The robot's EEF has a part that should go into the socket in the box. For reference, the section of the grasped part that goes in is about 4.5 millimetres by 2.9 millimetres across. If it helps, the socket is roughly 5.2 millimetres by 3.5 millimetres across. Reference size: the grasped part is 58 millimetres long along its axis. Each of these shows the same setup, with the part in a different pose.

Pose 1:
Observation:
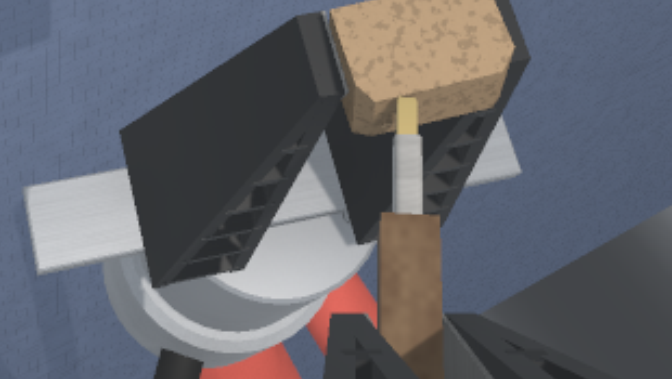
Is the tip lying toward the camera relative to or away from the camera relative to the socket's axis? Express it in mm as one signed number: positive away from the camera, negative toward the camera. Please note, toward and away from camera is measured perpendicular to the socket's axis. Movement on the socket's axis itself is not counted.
-5.3
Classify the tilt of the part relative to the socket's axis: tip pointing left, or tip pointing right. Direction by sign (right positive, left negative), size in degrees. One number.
18
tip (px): (406,102)

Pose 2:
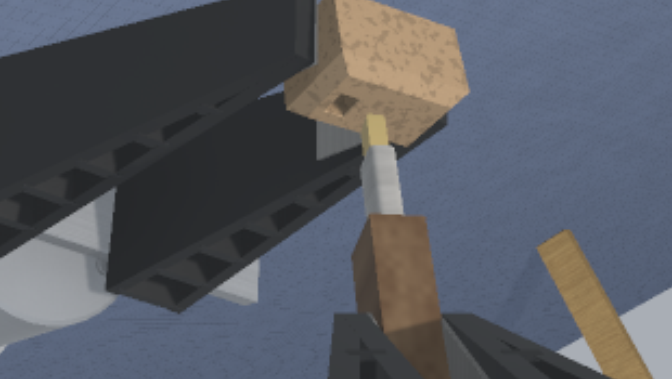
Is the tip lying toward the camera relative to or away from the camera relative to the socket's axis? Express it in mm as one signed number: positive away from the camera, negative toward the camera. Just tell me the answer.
-3.8
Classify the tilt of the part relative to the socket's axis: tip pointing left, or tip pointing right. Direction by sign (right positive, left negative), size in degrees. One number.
1
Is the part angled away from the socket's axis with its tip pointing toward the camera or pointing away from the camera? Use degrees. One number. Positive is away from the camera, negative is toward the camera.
-2
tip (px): (372,120)

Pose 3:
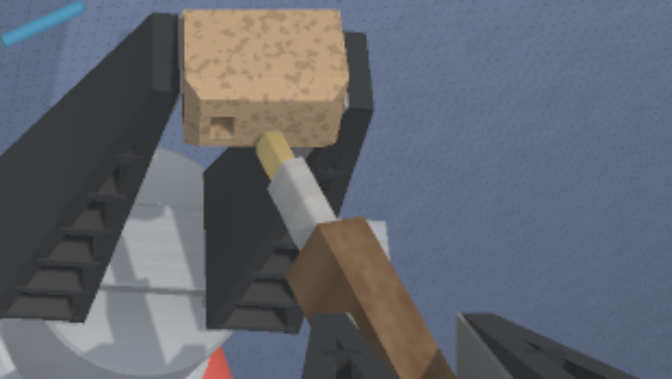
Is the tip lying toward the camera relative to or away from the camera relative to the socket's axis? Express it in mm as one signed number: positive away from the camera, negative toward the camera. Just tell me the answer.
2.6
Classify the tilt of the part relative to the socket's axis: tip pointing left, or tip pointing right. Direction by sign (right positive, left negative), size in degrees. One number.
-21
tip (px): (266,138)

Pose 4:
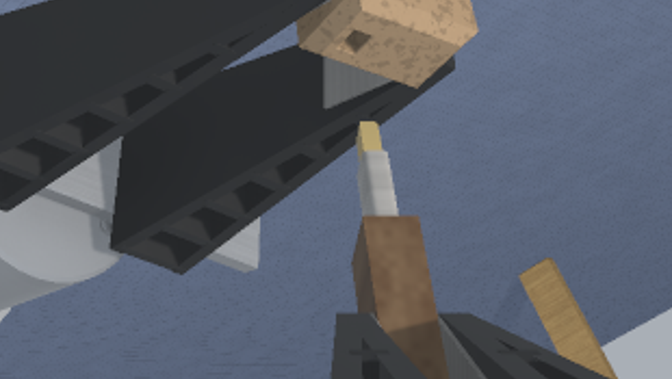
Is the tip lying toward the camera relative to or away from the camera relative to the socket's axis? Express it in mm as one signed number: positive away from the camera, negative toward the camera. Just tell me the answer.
1.9
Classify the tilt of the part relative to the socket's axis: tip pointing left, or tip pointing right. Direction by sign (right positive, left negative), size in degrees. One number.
0
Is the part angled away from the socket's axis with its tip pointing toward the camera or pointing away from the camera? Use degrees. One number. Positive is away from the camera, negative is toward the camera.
0
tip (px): (366,128)

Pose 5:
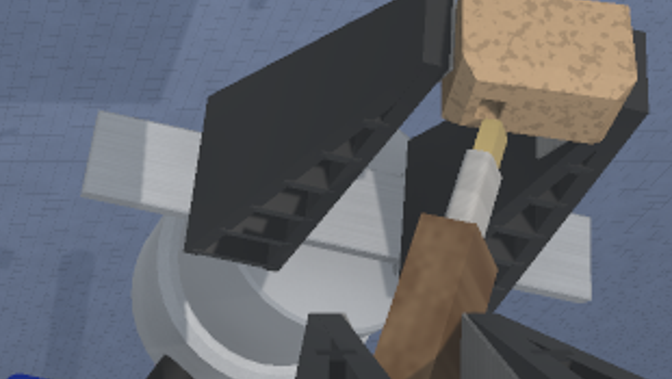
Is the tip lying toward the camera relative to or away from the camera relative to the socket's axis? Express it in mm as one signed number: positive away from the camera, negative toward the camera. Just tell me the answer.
2.3
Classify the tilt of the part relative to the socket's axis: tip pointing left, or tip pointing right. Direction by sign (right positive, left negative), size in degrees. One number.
15
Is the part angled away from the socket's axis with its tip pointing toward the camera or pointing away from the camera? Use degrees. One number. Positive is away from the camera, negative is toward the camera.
-2
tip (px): (496,126)

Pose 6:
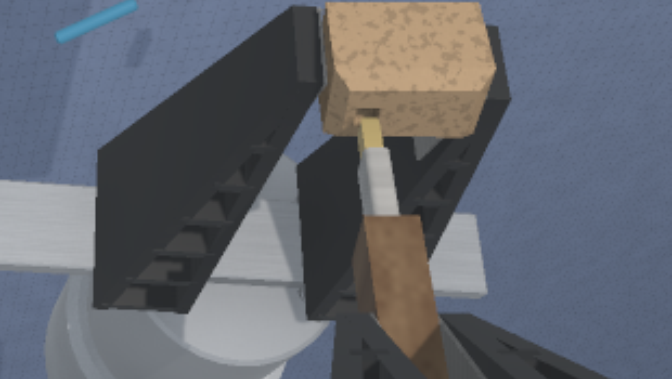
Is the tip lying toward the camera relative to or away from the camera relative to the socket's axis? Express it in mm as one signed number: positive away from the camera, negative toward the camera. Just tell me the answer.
0.0
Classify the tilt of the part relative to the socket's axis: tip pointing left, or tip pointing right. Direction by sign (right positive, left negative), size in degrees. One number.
0
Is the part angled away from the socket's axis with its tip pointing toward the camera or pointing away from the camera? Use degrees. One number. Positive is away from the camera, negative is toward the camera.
0
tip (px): (367,124)

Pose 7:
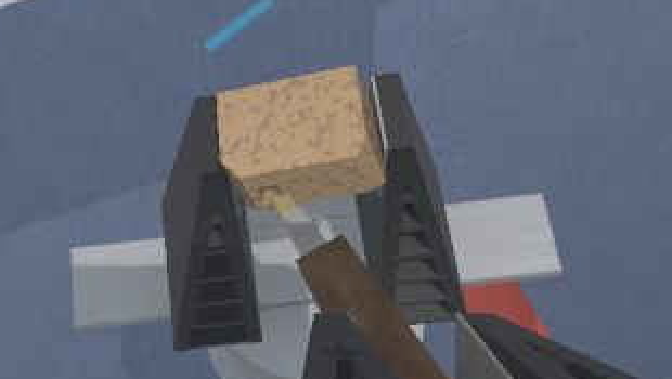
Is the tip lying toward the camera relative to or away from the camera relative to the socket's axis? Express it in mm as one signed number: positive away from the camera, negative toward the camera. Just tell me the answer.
-5.2
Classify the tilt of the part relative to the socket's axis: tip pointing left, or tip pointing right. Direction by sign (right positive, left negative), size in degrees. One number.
-18
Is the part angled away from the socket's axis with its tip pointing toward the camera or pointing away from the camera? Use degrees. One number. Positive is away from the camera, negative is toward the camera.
27
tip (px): (283,205)

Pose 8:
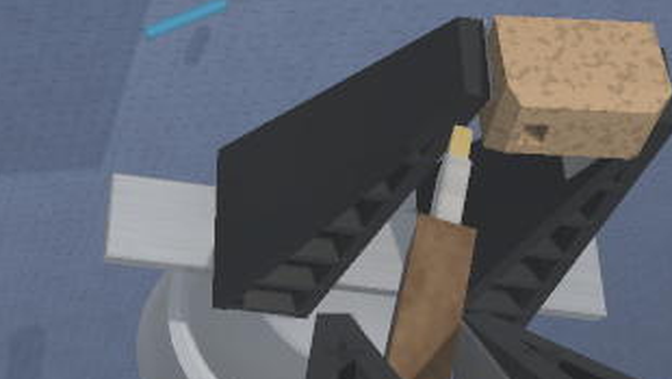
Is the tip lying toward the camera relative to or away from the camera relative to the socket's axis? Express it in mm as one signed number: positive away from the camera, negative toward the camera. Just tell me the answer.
-4.1
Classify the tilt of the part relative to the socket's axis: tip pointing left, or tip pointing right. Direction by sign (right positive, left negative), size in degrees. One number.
15
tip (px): (461,133)
